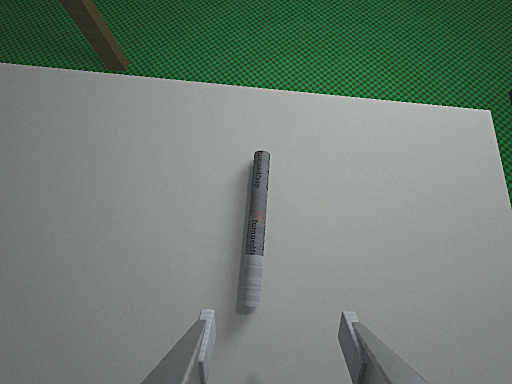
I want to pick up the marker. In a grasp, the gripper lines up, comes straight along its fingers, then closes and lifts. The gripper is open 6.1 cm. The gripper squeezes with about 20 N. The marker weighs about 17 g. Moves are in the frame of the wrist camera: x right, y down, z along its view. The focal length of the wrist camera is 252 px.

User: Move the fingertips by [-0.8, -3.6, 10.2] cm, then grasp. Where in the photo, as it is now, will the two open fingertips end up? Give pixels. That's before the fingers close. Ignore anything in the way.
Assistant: [224, 223] and [292, 224]

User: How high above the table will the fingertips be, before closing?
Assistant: 1.3 cm

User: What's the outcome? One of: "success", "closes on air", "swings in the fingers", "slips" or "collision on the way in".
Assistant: success
